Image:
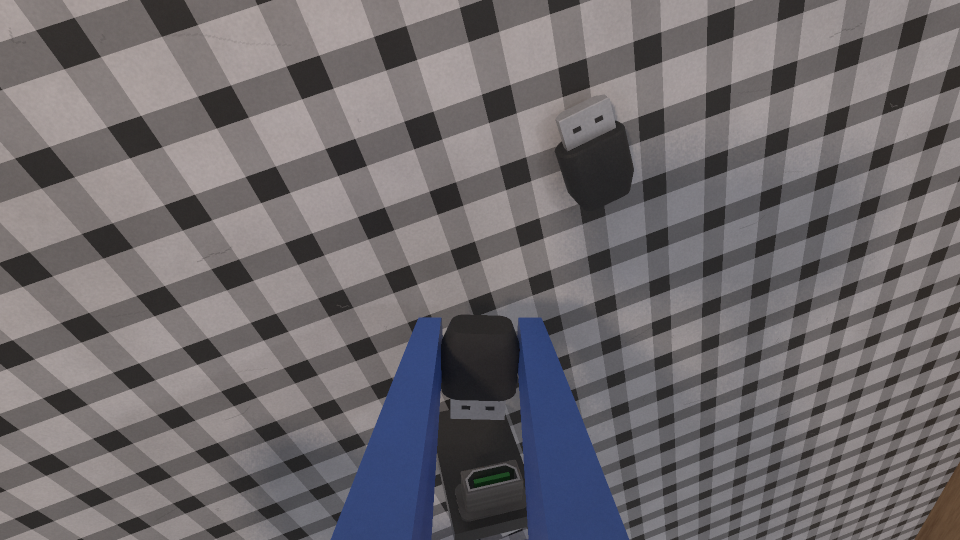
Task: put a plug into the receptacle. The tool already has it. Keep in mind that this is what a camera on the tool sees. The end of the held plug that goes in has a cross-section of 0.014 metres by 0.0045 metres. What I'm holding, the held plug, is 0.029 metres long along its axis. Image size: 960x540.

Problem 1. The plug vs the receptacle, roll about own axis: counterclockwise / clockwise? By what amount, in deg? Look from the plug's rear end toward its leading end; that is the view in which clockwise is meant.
Clockwise, 14°
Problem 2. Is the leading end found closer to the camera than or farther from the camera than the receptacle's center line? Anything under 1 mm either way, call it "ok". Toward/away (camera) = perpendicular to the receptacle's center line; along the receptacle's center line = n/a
Closer
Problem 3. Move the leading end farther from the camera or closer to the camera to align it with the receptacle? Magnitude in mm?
Farther, 3.2 mm
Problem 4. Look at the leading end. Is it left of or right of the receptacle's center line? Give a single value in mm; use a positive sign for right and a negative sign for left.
-4.3
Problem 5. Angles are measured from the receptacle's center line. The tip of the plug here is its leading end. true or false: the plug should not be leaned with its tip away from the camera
false
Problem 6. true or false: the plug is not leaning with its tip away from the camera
true
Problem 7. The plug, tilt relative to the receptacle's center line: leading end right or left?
Left
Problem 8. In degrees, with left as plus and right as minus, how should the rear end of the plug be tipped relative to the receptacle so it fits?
+2°
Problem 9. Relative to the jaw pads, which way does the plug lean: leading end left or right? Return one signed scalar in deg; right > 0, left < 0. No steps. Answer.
-2
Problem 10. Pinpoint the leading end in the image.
[477, 413]
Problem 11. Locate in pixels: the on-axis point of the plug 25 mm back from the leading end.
[480, 337]
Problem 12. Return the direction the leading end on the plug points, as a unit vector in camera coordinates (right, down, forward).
[-0.04, 0.87, 0.50]
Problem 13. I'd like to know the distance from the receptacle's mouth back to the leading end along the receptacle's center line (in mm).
32.4 mm
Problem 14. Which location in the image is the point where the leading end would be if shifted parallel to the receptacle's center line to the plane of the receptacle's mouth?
[477, 485]
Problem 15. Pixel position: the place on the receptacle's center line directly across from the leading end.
[493, 404]
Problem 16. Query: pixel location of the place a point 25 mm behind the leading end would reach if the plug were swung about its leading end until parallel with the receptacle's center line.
[477, 343]
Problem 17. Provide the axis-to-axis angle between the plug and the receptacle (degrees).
5°
